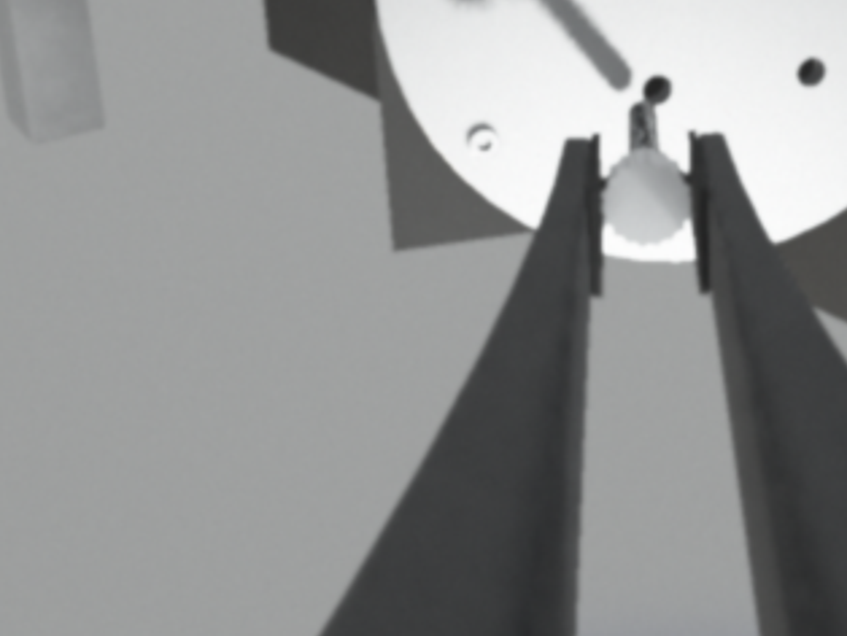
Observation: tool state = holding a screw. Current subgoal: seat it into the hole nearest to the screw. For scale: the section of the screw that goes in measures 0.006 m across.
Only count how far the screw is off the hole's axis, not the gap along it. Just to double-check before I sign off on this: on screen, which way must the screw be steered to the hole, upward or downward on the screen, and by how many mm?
Upward, 2 mm

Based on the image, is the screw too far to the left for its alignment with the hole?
Yes

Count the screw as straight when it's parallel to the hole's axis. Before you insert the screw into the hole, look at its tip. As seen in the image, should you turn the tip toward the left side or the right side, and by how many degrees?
The left side, 13.9 degrees
